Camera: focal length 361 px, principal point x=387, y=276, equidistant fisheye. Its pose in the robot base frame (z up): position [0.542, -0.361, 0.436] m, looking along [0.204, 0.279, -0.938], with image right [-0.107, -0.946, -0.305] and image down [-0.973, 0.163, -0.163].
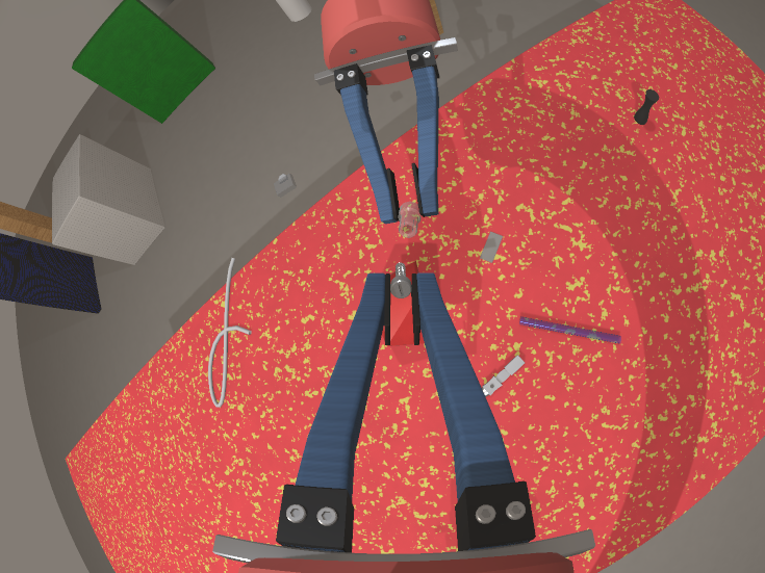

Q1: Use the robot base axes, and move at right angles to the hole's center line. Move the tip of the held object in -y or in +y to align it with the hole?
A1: -y

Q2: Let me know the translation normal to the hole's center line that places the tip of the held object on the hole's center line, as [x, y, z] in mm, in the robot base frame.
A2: [1.5, -2.5, 1.7]

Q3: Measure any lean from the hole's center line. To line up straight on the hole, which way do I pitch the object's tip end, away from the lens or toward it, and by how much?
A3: Toward the lens, 10°

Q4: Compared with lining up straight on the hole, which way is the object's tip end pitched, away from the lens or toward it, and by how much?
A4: Away from the lens, 10°

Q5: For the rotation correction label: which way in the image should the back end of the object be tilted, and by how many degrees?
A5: Left, 5°

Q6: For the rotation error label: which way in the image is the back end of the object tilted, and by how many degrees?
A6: Right, 5°

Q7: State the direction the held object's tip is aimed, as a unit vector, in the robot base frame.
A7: [0.65, 0.15, -0.75]

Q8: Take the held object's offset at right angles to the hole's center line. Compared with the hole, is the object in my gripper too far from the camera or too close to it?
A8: It's too far from the camera.

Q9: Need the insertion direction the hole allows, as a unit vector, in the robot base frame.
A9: [0.75, 0.01, -0.66]

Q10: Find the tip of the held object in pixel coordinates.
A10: x=400, y=266

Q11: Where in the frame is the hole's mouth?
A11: x=407, y=230

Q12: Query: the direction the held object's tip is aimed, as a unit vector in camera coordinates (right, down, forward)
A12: [0.01, -0.48, 0.87]

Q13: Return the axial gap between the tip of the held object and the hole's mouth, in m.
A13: 0.030

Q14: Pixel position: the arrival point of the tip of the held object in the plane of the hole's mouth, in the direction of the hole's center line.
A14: x=404, y=234

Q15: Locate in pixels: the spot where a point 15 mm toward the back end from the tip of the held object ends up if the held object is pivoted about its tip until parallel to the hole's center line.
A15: x=397, y=286
